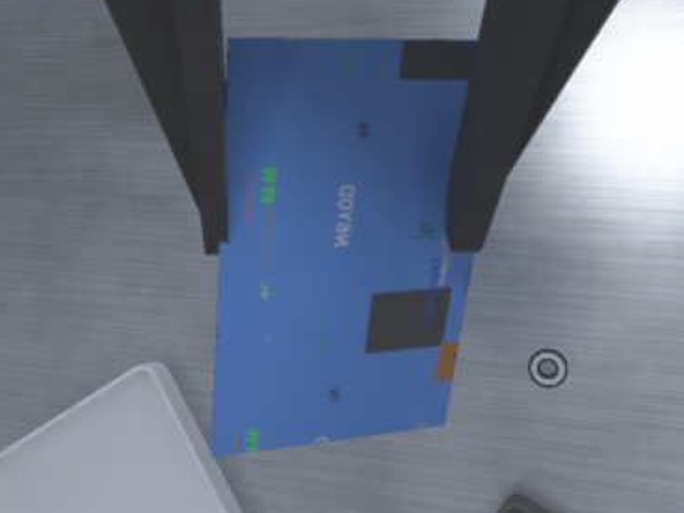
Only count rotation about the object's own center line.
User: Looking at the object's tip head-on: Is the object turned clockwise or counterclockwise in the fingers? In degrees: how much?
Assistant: Clockwise, 17°
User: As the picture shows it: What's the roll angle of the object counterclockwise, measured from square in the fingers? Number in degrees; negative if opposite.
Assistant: 17
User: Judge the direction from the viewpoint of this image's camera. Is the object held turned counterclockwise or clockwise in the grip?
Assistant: Counterclockwise
